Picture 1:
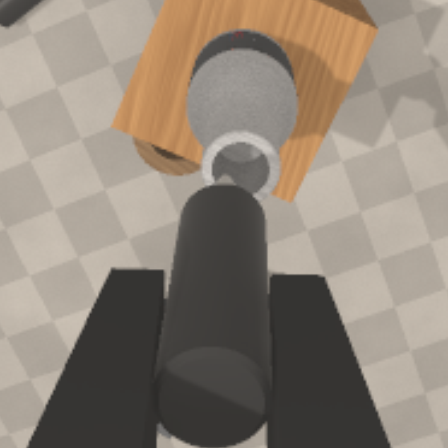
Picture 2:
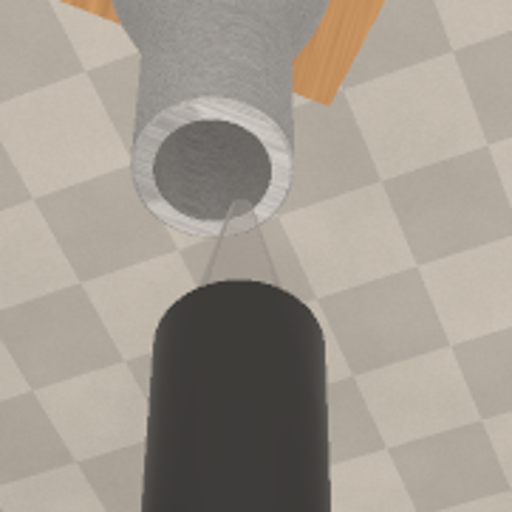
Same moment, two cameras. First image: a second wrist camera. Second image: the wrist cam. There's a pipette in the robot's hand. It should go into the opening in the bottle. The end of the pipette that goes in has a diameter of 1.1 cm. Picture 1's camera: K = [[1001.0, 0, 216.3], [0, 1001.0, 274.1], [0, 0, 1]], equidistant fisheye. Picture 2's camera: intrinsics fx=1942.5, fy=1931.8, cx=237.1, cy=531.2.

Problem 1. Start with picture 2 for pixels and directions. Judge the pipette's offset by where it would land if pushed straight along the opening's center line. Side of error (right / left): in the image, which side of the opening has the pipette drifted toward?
Right

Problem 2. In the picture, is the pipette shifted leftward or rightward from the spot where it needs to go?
It's shifted rightward.

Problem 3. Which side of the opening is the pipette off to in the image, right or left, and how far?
Right, 3 mm
